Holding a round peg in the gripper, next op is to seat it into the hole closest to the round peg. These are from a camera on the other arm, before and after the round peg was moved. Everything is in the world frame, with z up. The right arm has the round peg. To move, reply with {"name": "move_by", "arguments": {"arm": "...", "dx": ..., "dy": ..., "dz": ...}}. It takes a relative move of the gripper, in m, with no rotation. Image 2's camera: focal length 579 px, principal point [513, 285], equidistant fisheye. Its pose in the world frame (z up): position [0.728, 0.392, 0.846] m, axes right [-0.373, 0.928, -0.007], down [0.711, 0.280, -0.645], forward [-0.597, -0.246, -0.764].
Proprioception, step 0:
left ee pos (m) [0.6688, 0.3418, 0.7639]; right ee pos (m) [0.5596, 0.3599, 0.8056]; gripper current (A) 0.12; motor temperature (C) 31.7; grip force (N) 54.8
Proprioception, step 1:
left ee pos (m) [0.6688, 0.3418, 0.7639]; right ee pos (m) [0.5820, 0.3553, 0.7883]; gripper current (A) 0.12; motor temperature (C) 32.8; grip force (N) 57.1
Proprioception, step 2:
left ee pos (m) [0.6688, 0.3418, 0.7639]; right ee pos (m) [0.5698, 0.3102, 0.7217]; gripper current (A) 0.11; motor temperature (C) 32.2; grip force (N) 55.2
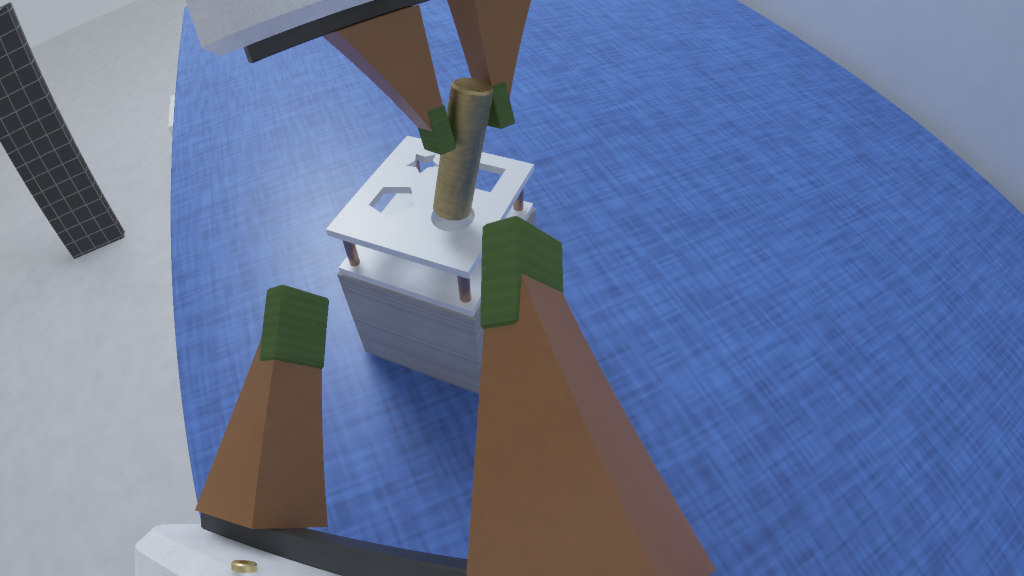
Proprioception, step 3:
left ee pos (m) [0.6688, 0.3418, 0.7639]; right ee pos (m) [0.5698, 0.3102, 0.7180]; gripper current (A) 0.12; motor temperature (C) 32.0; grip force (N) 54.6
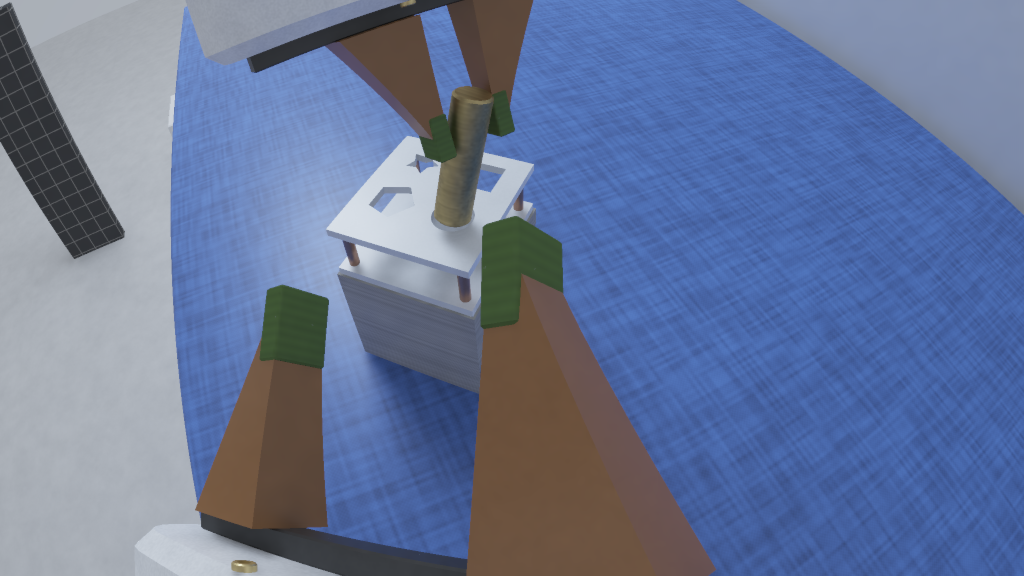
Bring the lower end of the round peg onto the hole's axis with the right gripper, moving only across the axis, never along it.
{"name": "move_by", "arguments": {"arm": "right", "dx": -0.0043, "dy": -0.0022, "dz": 0.0000}}
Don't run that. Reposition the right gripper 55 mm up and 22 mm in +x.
{"name": "move_by", "arguments": {"arm": "right", "dx": 0.0220, "dy": 0.0000, "dz": 0.0550}}
